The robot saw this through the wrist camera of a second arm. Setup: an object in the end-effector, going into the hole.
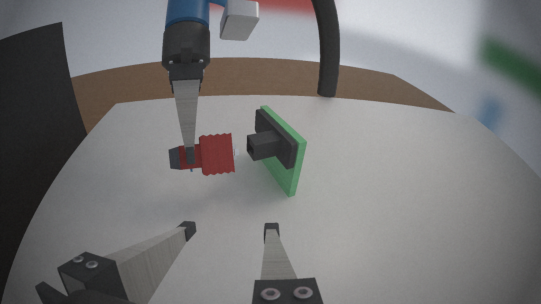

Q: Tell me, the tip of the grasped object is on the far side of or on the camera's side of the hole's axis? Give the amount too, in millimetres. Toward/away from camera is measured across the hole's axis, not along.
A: Hard to tell from this view: probably between 15 mm to the camera's side and 0 mm. I'd look again from closer, or from another side.

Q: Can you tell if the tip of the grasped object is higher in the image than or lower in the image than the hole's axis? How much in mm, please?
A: 1 mm lower

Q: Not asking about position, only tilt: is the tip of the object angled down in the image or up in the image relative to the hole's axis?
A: Down

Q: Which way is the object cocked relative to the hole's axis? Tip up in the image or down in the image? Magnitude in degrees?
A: 6° down
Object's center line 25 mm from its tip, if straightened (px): [215, 156]
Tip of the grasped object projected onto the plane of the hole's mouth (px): [251, 148]

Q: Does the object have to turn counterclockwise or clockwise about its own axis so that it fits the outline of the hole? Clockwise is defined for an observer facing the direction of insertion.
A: Clockwise
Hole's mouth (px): [250, 148]
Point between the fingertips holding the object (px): [190, 163]
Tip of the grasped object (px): [237, 151]
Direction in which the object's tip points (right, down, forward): [0.92, -0.10, 0.37]

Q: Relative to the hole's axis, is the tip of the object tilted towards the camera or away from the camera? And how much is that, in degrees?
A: 2° towards
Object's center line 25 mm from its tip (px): [214, 154]
